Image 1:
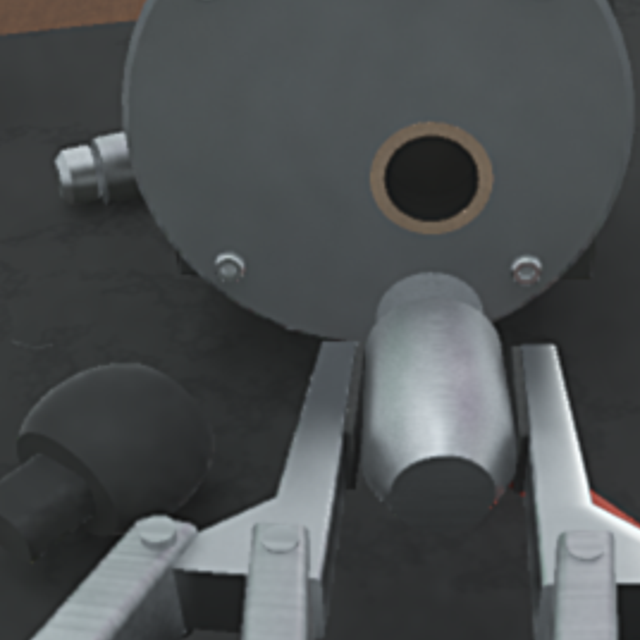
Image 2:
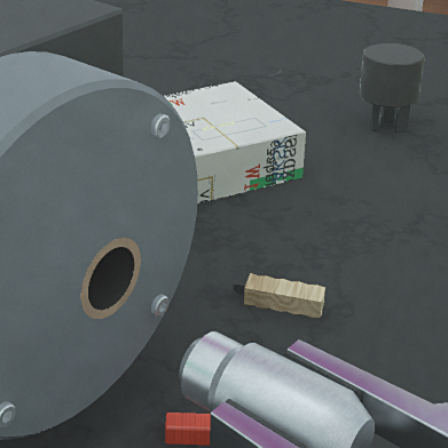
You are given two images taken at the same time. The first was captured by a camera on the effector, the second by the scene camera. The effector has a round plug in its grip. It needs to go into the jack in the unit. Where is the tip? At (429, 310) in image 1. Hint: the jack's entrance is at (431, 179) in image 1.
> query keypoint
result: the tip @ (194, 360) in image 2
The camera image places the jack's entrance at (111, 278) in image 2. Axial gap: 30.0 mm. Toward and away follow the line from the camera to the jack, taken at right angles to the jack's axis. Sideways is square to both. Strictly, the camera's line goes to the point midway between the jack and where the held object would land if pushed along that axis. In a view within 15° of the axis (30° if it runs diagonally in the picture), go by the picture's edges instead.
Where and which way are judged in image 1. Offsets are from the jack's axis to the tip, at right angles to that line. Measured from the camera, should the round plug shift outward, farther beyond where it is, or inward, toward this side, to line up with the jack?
Inward
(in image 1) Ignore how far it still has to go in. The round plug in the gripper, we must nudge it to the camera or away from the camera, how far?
To the camera, 11.8 mm.
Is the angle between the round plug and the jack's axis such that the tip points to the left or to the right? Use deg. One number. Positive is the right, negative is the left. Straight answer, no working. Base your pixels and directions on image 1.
-2
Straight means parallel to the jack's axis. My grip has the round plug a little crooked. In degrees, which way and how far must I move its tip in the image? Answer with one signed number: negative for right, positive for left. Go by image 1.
-2°
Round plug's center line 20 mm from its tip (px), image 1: (434, 377)
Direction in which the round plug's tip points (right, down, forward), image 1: [0.01, -0.44, 0.90]
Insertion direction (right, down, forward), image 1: [0.05, -0.44, 0.90]
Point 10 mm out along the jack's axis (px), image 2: (138, 292)
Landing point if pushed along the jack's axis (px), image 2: (111, 313)
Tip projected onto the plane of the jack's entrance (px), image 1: (429, 232)
